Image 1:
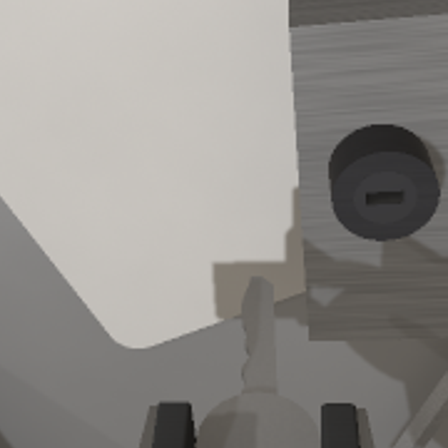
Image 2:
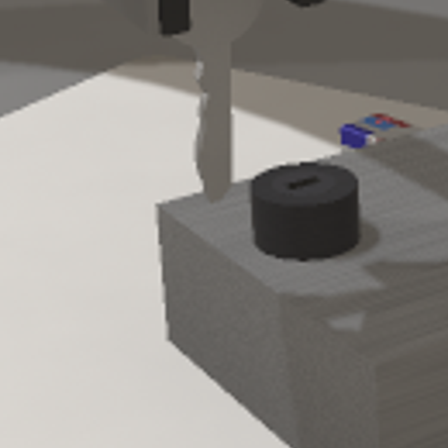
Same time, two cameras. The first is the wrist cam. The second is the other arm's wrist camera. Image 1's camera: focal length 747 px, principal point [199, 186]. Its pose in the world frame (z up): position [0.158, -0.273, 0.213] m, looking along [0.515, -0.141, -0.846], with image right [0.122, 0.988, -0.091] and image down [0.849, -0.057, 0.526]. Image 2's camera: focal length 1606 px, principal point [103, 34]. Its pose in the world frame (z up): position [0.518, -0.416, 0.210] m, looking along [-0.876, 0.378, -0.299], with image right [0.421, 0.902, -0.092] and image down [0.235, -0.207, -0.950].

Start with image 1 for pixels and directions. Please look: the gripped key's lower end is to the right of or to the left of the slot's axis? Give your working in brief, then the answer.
Tip at [256, 280], slot at [385, 197]
Gap along the axis ≈ 8.8 mm
Pushed straight in, it lands at [257, 255]
Its miss has a component of 131.8 px left
Scale that way ≈ 4.57 px/mm
Offset = 131.8 / 4.57 = 28.8 mm
So: Left

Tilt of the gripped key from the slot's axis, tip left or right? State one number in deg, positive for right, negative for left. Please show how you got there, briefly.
Tip at [256, 280]
30 mm back along its center line: [257, 389]
If it were straight, that would be at [252, 382]
The difference has a component of 4.4 px right
At about 5.37 px/mm, that's 4.4 / 5.37 = 0.8 mm
Its rear end leans asin(0.8 / 30) = 2° that way, so its tip points left
So: -2

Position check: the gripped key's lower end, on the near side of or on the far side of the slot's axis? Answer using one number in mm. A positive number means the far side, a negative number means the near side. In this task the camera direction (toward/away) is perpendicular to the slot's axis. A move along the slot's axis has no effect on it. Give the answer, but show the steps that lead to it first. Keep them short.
Image 1: tip at [256, 280], slot at [385, 197]
Image 2: tip at [213, 199], slot at [303, 183]
Let g be the gap along the axis, d the offset away from image 1's camera, and s the offset to the right in image 1
s ≈ -28.9 mm
In image 1 it looks 11.9 mm out along the axis: 0.55 g + 0.82 d + 0.13 s = 11.9
In image 2 it looks -2.3 mm out along the axis: 0.92 g - 0.33 d + 0.21 s = -2.3
Solving: g = 8.8 mm, d = 13.2 mm
So: 13.2

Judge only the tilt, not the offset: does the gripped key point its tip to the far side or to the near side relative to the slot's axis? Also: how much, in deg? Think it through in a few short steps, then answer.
If it were straight, the gripped key would be seen about 39° from end-on
It's seen about 42° from end-on
Its rear end leans 42 - 39 = 3° to the far side, so its tip points to the near side
So: 3 degrees to the near side
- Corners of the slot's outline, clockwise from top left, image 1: [366, 192], [404, 190], [404, 203], [366, 205]
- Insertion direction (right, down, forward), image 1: [0.09, -0.53, 0.85]
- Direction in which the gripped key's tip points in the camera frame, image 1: [0.05, -0.58, 0.81]
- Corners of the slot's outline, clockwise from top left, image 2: [283, 185], [315, 176], [323, 181], [291, 190]
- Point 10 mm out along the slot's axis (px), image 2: [300, 139]
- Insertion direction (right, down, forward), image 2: [0.09, 0.95, 0.30]
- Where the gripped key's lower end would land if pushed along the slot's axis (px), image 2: [216, 241]
